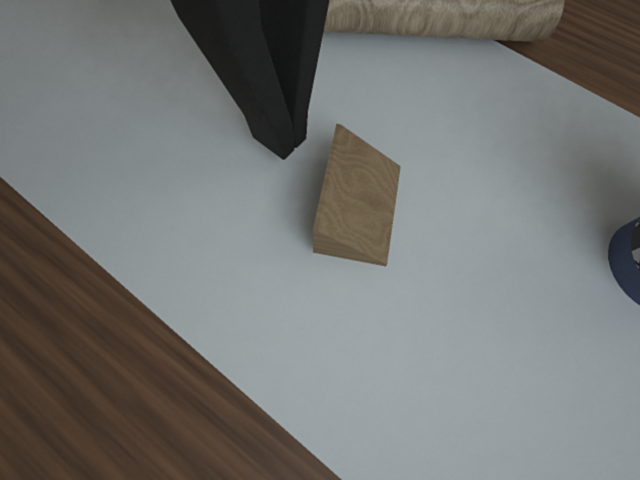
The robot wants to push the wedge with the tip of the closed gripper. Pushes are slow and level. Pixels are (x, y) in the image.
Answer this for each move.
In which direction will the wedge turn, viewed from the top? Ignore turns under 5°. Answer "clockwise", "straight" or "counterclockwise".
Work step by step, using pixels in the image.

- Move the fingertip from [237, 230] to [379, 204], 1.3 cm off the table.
Center of mass: [350, 198]
Looking along the push, its line passes 0.7 cm right of the center of mass.
Pushing on the right turns it counterclockwise.
Answer: counterclockwise
